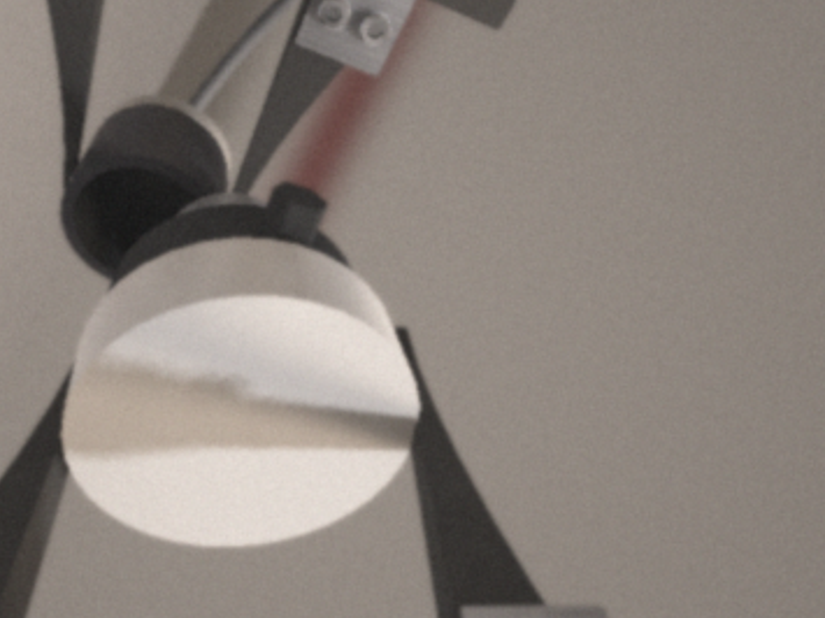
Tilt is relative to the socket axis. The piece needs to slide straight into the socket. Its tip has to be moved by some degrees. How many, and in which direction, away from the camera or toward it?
5.9 degrees, toward the camera.

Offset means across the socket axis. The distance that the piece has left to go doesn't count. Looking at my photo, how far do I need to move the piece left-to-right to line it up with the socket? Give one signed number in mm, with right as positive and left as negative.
-20 mm

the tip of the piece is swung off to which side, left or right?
left

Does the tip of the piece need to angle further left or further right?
Further right

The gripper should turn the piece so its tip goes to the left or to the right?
So the tip goes to the right.
